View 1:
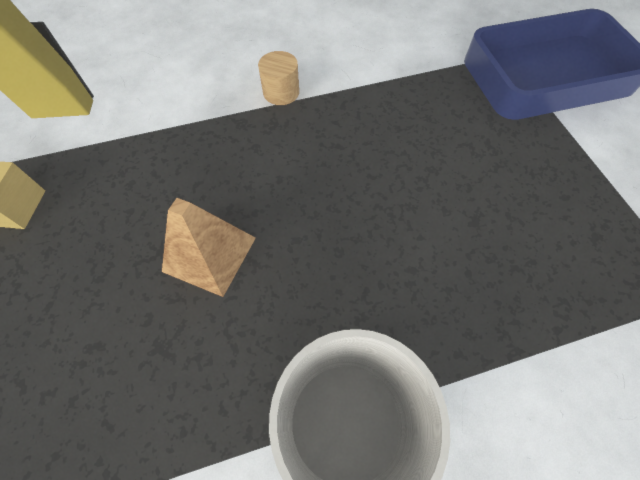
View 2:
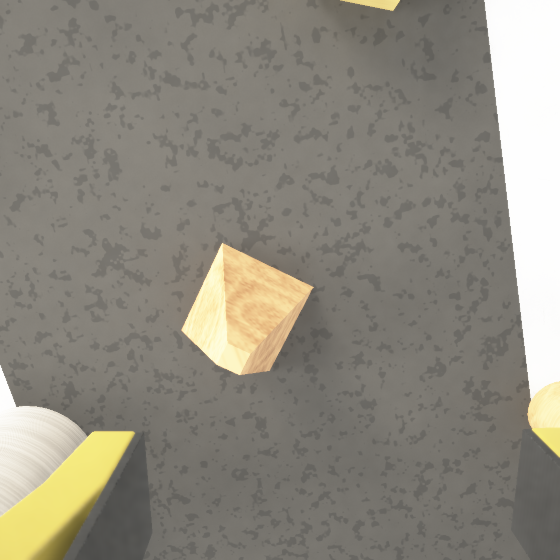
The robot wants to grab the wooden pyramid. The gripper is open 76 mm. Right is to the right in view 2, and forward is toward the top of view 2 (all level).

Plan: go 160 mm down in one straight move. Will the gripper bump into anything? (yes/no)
yes
